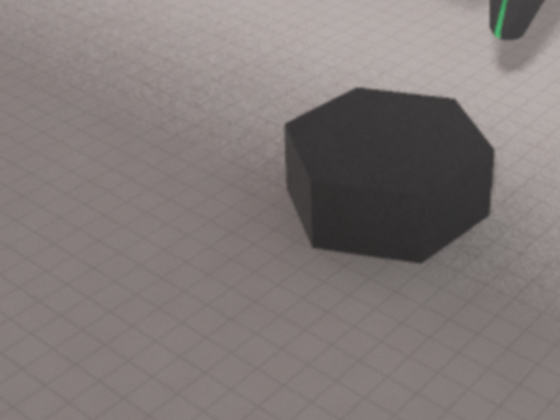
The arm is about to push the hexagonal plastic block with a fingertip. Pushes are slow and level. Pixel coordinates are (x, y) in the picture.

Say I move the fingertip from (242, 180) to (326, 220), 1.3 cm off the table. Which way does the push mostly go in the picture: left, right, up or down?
right

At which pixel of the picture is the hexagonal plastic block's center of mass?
(387, 169)

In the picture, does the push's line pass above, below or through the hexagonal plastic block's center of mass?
Below it

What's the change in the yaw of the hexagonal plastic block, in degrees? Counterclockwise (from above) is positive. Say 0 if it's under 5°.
19
